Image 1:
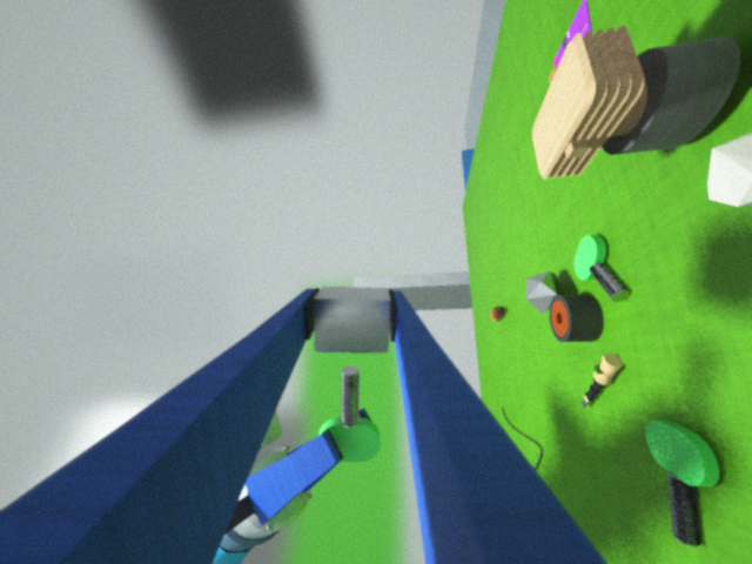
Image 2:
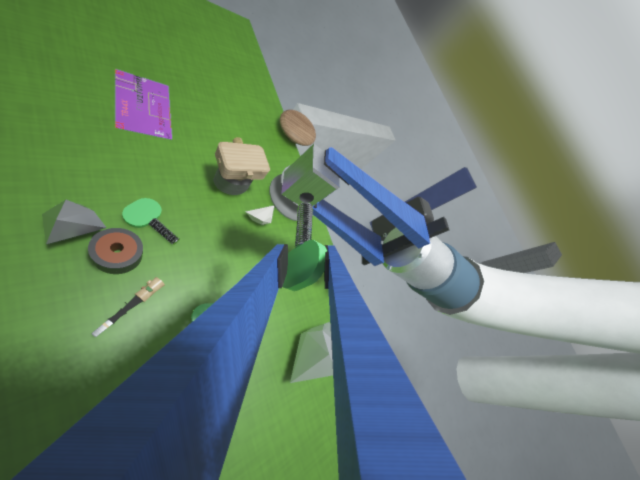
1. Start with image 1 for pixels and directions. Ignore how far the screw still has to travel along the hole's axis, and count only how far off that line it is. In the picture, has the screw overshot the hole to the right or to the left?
It has overshot to the left.

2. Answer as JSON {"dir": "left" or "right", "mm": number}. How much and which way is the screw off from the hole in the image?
{"dir": "left", "mm": 7}

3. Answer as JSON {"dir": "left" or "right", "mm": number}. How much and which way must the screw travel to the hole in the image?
{"dir": "right", "mm": 7}

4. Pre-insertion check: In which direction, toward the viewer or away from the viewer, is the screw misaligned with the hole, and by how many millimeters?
Away from the viewer, 7 mm
